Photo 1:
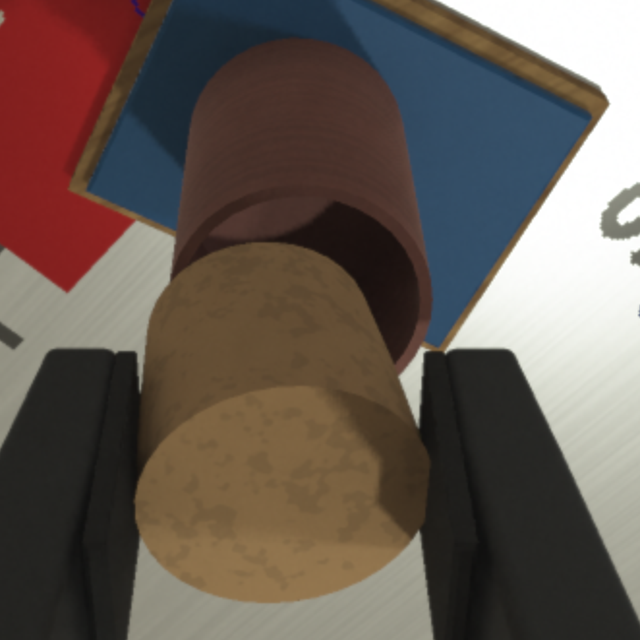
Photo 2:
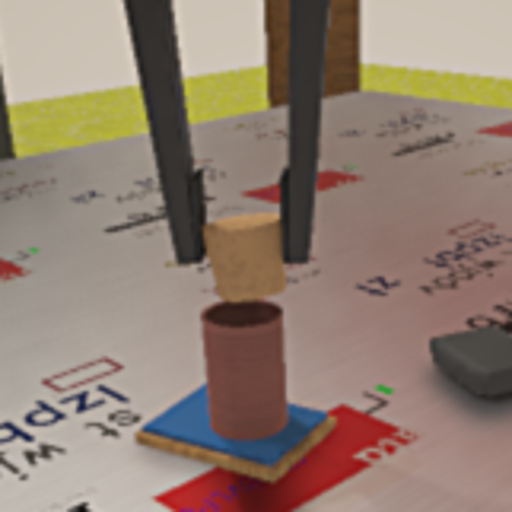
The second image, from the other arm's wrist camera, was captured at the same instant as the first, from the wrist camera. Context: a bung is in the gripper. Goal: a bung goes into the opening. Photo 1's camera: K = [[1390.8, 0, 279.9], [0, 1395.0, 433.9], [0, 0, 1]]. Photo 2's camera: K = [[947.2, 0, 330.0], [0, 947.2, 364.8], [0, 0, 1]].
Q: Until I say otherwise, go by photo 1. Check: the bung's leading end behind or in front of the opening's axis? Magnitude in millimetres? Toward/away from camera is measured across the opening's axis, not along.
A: 1.1 mm in front

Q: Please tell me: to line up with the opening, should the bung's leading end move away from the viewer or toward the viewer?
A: Away

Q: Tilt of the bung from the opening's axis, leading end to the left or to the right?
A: Left

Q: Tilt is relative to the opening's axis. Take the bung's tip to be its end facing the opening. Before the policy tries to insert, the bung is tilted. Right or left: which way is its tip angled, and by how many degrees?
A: Left, 6 degrees

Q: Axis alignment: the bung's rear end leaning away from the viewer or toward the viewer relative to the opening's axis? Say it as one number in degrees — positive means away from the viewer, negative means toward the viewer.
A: 6

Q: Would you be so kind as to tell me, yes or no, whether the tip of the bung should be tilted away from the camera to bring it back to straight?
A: Yes
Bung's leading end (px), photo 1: [259, 336]
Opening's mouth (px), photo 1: [300, 306]
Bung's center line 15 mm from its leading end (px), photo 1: [274, 430]
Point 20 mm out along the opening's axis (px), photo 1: [302, 409]
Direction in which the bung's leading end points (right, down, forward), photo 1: [-0.11, -0.66, 0.74]
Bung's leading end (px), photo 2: [252, 292]
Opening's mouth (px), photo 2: [242, 312]
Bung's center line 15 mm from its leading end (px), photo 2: [246, 250]
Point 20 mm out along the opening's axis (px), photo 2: [238, 258]
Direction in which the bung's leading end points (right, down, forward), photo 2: [0.13, 0.94, 0.32]
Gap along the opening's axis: 8.2 mm
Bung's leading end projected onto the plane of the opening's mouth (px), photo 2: [254, 313]
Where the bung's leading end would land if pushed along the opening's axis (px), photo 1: [259, 297]

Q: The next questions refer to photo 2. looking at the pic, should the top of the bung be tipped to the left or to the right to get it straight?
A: right
